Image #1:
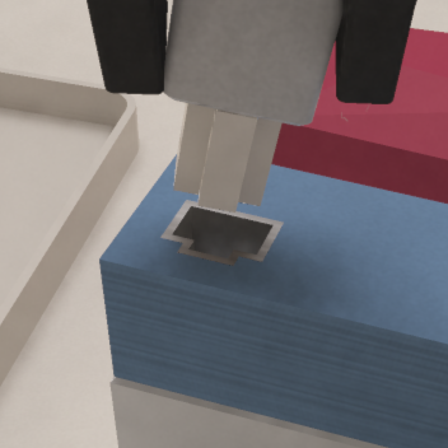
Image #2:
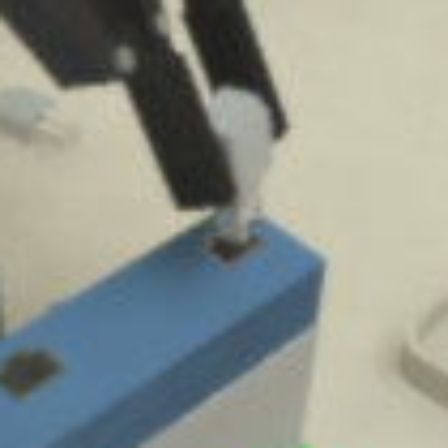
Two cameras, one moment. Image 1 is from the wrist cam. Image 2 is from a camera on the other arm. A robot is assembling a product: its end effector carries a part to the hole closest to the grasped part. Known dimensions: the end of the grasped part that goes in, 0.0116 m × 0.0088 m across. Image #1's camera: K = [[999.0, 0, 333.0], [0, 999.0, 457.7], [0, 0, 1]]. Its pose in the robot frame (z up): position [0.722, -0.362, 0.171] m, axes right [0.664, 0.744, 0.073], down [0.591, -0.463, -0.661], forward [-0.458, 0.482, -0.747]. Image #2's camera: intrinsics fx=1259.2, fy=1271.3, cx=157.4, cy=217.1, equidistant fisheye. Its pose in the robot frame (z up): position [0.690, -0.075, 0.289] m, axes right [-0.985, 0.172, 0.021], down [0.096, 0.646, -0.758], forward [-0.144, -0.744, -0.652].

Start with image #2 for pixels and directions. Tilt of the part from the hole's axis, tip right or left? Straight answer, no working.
right
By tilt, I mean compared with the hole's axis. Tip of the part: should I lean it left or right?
Left.
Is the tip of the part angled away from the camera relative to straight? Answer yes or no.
yes
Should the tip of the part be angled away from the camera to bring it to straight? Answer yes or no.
no
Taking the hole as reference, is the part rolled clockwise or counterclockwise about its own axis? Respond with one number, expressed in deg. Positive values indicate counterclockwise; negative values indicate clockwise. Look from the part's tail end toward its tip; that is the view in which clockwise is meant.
18.7
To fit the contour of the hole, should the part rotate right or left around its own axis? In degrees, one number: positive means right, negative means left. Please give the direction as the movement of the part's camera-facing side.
-18.7
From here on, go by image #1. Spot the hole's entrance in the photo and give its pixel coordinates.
(223, 230)
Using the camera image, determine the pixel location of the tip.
(217, 183)
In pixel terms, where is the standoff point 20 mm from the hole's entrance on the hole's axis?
(221, 95)
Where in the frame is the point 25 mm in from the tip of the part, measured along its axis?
(254, 10)
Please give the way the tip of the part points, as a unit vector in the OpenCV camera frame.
[-0.26, 0.58, 0.77]
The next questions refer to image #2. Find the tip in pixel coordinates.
(241, 223)
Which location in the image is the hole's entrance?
(235, 245)
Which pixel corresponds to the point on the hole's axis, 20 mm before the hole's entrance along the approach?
(240, 180)
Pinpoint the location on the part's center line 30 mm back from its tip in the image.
(229, 131)
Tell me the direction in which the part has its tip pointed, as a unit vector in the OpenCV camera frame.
[0.14, 0.67, 0.73]
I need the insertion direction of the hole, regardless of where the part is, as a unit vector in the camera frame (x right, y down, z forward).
[-0.02, 0.76, 0.65]
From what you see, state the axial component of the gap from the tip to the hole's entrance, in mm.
6.8 mm
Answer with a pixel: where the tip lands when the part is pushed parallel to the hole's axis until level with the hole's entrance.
(239, 245)
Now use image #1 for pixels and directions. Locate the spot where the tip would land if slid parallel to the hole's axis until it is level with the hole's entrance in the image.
(218, 225)
